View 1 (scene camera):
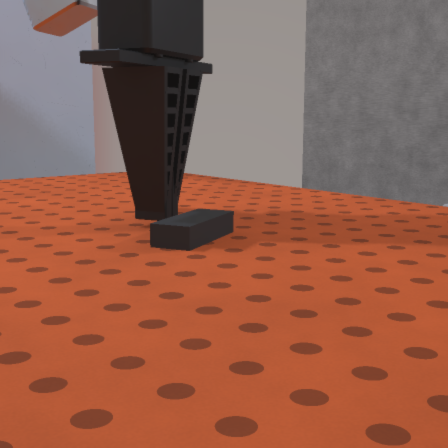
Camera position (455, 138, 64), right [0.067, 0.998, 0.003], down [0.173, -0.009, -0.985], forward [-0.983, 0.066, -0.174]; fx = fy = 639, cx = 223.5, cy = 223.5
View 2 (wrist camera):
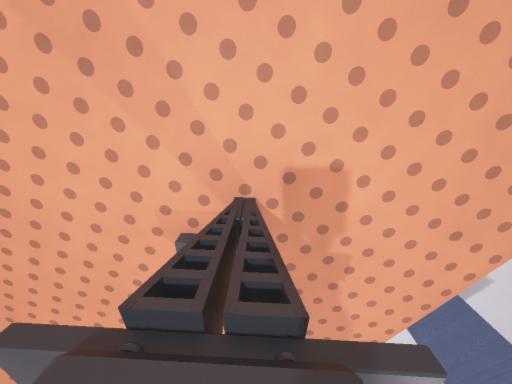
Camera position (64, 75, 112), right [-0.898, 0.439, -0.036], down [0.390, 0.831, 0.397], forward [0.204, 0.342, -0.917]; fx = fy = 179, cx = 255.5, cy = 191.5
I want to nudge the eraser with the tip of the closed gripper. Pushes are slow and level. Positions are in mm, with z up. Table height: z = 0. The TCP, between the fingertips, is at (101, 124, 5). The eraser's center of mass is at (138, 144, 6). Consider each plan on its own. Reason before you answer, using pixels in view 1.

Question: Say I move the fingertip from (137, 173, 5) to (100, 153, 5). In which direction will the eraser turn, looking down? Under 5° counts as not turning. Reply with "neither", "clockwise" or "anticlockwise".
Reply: Center of mass: (194, 228)
Path: (251, 228) to (207, 216)
Looking along the push, its line passes 26 mm right of the center of mass.
Pushing on the right turns it counterclockwise.
Answer: anticlockwise

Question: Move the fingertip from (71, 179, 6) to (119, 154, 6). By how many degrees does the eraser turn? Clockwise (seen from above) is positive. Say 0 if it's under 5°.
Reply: Center of mass: (194, 228)
Path: (249, 206) to (212, 220)
The line of the push goes through the center of mass.
That leaves almost no lever to turn it.
Answer: 0

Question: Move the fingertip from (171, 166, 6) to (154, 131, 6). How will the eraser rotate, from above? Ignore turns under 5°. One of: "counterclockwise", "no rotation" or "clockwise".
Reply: Center of mass: (194, 228)
Path: (243, 240) to (167, 233)
Looking along the push, its line passes 20 mm left of the center of mass.
Pushing on the left turns it clockwise.
Answer: clockwise

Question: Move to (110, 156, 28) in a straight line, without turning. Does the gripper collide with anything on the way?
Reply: Path of the gripper's tip: (156, 218) to (214, 177)
Height above the table: 5 mm to 28 mm
Nothing is in the way.
Answer: No.

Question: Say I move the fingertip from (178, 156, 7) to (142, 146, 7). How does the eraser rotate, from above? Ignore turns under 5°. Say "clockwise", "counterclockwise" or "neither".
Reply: Center of mass: (194, 228)
Path: (223, 242) to (196, 227)
The line of the push goes through the center of mass.
The fingertip meets that side 46° from head-on, so it slides along it, and the force ends up left of the center of mass.
That turns it clockwise.
Answer: clockwise

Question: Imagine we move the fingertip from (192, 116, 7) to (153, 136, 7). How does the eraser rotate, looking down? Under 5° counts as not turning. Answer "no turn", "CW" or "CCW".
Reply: Center of mass: (194, 228)
Path: (130, 249) to (178, 231)
The line of the push goes through the center of mass.
That leaves almost no lever to turn it.
Answer: no turn
